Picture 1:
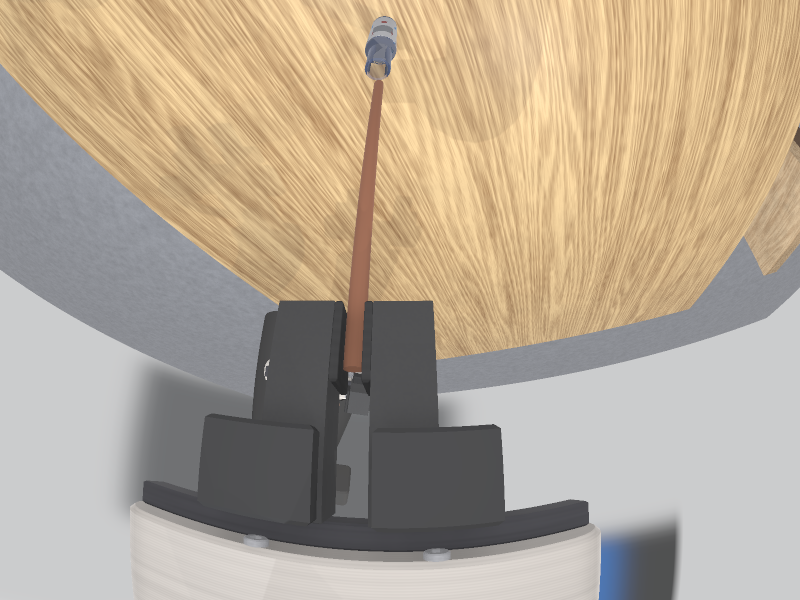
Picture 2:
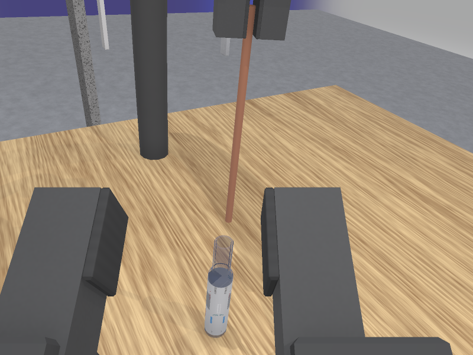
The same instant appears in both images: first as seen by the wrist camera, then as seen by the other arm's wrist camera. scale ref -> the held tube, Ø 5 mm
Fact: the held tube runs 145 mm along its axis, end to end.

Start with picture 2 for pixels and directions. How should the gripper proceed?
It's lined up and straight, so push it straight in.
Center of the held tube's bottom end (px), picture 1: [378, 84]
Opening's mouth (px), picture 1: [377, 69]
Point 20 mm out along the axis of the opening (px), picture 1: [375, 81]
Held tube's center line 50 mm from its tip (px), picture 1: [373, 131]
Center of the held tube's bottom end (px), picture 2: [228, 220]
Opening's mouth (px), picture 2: [223, 242]
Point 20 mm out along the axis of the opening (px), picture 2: [225, 222]
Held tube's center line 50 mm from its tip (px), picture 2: [234, 163]
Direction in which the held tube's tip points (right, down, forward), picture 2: [-0.09, 0.81, 0.57]
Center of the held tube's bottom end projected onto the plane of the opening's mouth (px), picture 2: [226, 242]
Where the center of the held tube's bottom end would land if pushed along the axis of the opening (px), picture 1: [380, 69]
